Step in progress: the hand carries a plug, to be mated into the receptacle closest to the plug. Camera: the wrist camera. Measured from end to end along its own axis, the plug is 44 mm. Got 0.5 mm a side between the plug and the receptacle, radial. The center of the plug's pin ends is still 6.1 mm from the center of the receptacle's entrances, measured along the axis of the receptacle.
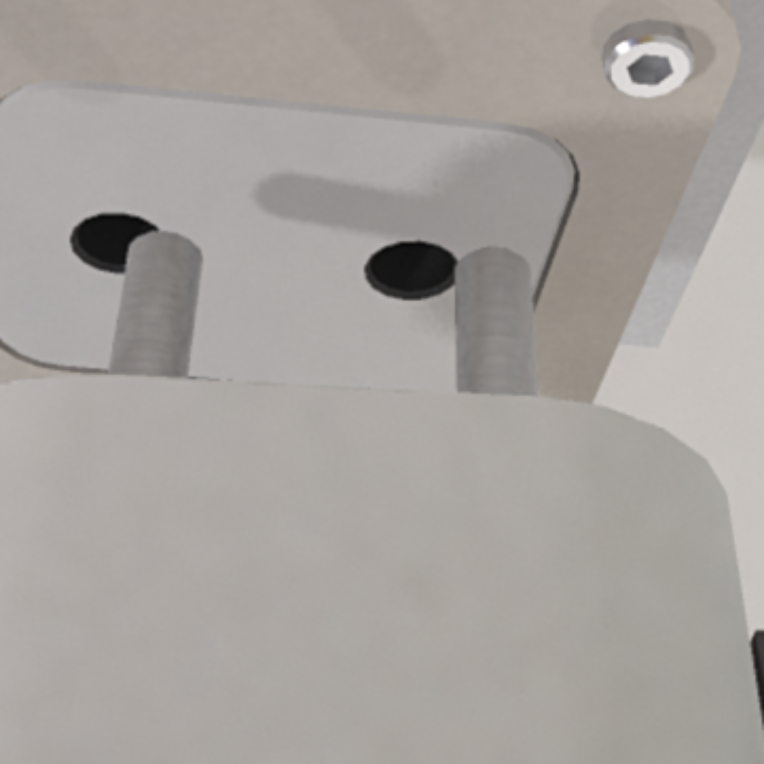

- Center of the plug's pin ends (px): (328, 257)
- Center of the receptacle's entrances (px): (266, 257)
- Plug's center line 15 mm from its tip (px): (315, 489)
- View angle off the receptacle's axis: 52 degrees
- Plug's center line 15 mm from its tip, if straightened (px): (328, 490)
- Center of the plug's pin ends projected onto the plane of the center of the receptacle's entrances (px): (329, 177)
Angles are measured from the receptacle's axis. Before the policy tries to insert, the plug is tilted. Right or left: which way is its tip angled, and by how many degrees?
Right, 2 degrees
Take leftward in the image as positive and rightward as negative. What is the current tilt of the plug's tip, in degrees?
-2°
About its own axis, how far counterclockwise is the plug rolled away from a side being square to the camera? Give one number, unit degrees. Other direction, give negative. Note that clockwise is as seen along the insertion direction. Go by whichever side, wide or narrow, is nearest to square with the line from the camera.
1
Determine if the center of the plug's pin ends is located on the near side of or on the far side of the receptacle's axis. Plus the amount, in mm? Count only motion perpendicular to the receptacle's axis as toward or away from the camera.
8.0 mm to the near side
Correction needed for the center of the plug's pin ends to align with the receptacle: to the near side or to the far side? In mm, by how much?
8.0 mm to the far side
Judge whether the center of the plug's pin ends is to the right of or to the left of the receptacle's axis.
Right
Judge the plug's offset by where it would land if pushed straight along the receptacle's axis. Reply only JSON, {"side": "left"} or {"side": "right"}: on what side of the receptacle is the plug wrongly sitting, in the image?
{"side": "right"}
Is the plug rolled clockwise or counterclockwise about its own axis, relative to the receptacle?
Counterclockwise
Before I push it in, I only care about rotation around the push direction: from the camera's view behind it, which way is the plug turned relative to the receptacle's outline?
Counterclockwise
